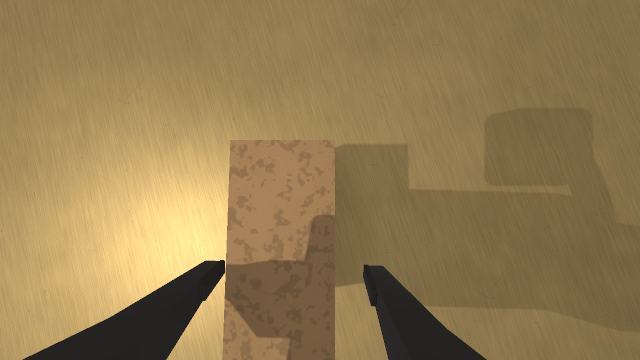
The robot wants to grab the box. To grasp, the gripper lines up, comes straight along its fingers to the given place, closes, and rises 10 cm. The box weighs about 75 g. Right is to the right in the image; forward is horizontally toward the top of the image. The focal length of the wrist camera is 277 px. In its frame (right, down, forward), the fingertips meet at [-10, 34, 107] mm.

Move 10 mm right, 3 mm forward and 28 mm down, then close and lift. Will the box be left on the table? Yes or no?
Yes

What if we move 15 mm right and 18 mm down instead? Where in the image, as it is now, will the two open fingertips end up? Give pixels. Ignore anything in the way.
[273, 257] and [391, 261]

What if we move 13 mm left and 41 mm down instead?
[227, 249] and [326, 252]

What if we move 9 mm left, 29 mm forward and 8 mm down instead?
[212, 191] and [337, 194]

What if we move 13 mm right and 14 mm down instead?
[267, 259] and [389, 262]
